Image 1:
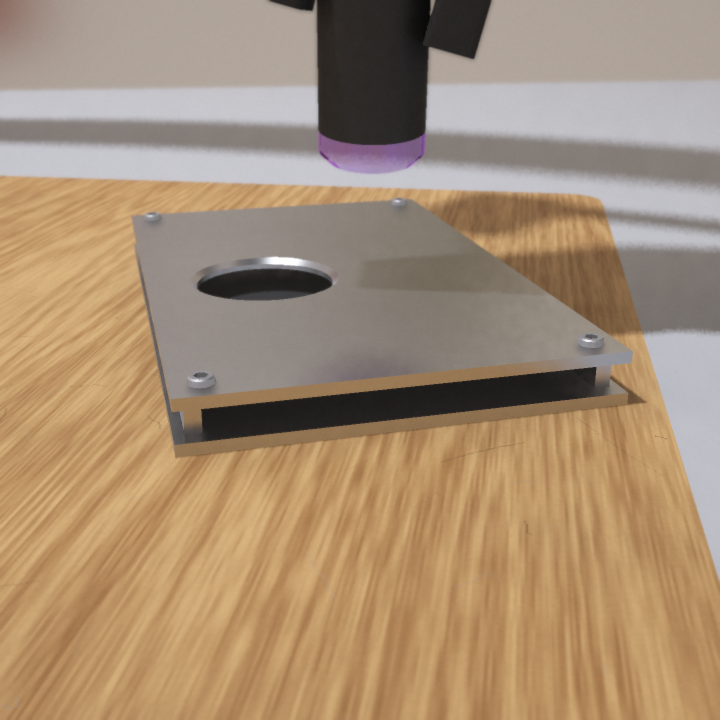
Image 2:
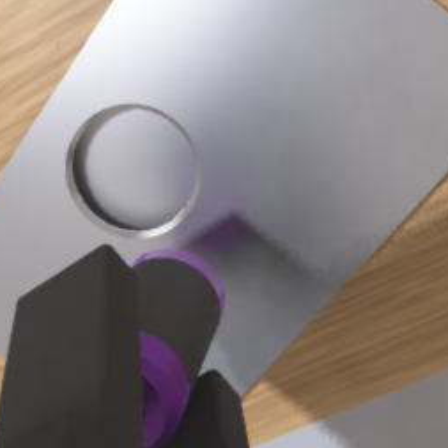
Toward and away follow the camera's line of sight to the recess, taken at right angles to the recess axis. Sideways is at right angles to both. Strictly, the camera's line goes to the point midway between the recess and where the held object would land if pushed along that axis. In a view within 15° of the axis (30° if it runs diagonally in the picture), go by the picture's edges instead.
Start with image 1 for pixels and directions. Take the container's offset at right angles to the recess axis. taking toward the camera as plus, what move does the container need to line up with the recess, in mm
-2.4 mm
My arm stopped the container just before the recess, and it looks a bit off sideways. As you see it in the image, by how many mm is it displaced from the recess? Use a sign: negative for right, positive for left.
-23.6 mm
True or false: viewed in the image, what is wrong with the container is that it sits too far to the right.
True
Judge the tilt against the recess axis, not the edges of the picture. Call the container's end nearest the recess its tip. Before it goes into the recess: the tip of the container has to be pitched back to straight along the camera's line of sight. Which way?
Toward the lens
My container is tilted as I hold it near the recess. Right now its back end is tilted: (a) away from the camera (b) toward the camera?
b
